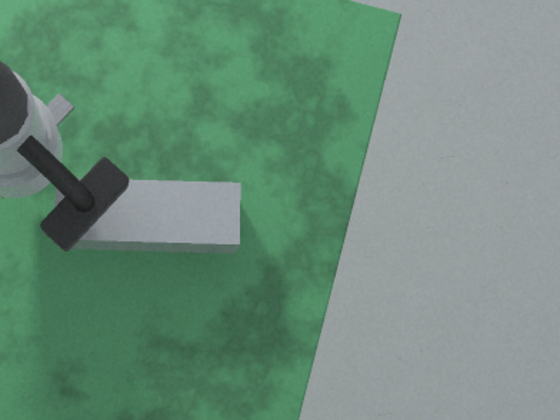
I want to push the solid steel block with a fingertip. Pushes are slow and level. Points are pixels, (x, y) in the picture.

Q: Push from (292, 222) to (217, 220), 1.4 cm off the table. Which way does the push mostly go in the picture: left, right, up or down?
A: left

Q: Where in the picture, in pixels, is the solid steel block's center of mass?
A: (147, 216)

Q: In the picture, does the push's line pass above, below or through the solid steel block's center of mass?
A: Through it

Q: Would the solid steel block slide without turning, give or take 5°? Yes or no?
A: Yes
